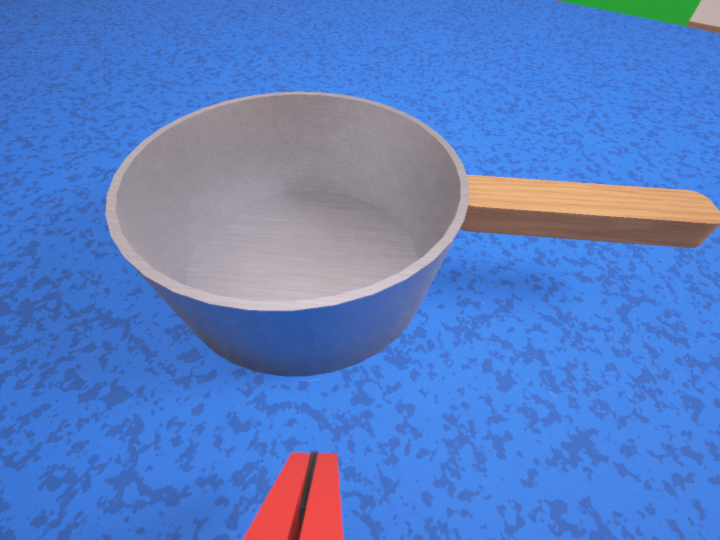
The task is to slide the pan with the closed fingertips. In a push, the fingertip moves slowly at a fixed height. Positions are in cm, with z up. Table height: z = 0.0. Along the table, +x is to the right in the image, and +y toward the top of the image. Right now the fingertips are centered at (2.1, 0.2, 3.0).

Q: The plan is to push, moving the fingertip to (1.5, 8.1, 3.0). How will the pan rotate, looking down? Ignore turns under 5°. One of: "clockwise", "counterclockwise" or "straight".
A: straight
